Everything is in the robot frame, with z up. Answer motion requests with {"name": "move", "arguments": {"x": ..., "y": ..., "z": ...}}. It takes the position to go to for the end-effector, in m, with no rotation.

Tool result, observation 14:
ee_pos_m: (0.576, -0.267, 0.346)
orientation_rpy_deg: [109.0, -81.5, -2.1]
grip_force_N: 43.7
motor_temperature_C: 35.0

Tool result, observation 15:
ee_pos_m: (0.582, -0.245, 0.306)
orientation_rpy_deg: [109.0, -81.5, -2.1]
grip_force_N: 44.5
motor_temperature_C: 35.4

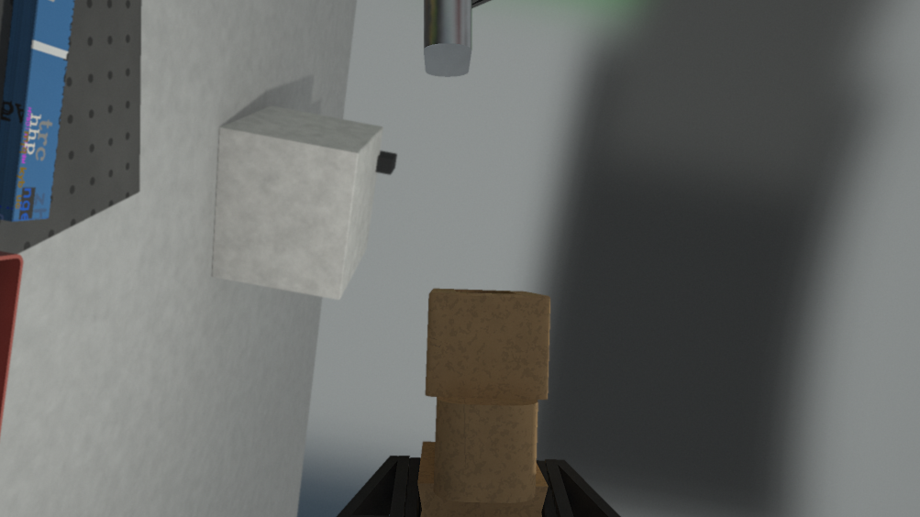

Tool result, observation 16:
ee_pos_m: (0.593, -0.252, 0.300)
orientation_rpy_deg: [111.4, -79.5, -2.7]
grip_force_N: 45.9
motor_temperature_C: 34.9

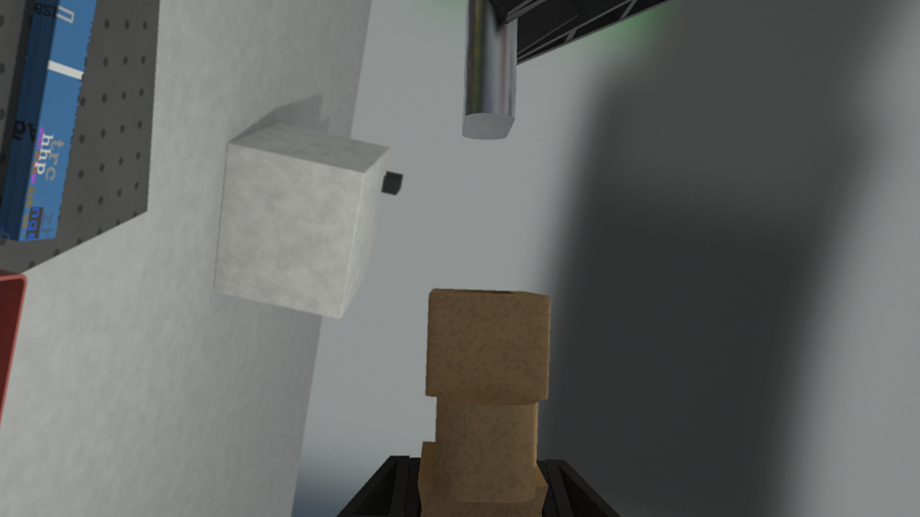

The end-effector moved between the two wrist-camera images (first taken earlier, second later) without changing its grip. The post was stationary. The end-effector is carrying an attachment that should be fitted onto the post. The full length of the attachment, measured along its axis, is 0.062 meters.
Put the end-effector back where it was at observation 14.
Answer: {"name": "move", "arguments": {"x": 0.576, "y": -0.267, "z": 0.346}}
